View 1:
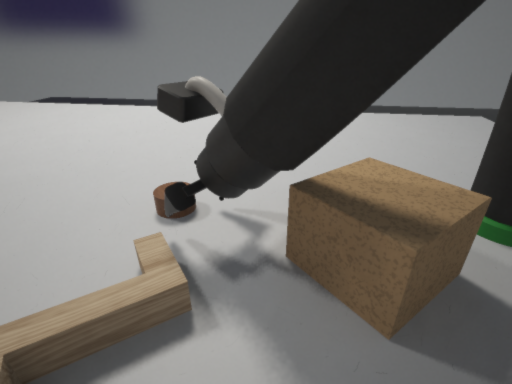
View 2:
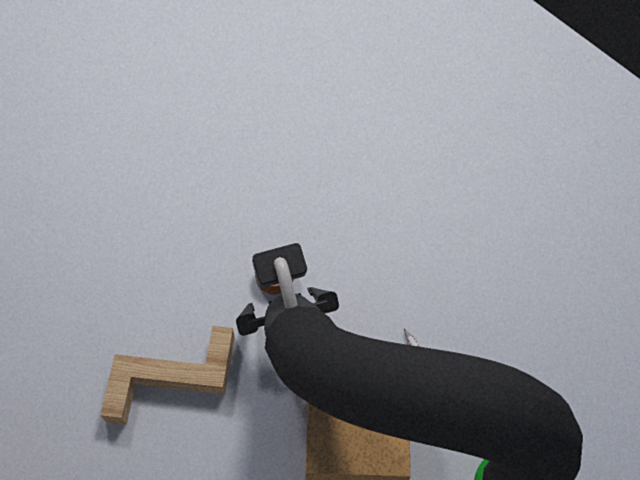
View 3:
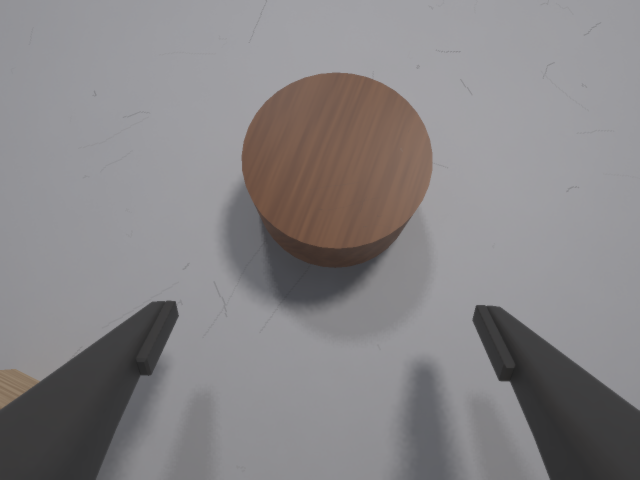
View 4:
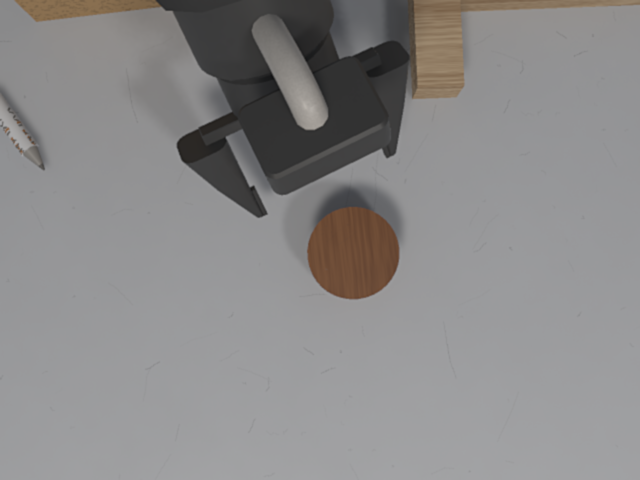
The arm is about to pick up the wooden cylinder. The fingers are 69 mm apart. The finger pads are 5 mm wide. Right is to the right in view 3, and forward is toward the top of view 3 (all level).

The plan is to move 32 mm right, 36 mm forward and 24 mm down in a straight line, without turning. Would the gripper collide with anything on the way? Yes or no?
Yes
